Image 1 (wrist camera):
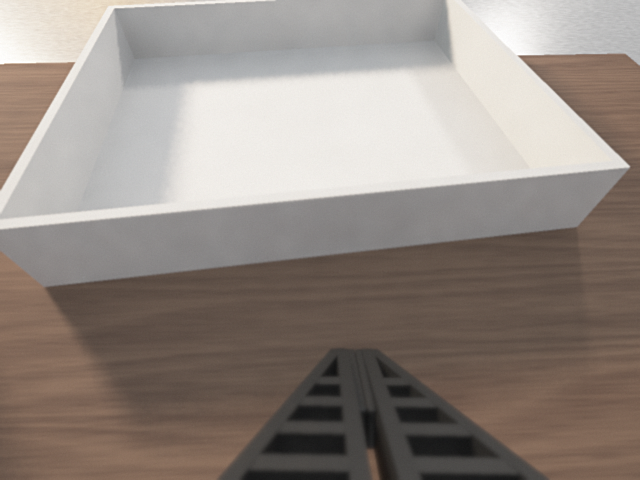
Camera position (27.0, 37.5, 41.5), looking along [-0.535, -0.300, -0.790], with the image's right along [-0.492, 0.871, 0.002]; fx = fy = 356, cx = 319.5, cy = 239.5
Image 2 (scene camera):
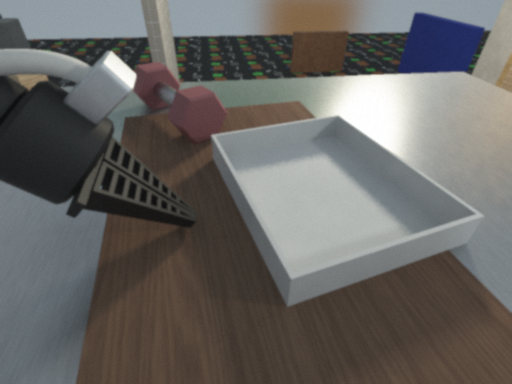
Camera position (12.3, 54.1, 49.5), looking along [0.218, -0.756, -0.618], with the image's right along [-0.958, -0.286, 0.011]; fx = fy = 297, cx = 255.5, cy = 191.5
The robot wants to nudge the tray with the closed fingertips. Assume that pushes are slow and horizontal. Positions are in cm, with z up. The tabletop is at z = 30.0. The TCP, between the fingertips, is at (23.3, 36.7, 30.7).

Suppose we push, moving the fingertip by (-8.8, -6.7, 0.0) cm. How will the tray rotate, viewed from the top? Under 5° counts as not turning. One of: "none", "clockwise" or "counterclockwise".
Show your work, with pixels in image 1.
The push goes from (354, 363) to (309, 139).
In image 1, it goes mostly up.
The center of mass is at (302, 110).
The push's line passes through the center of mass.
Pushing up, through the center of mass, slides it with almost no turn.
Answer: none
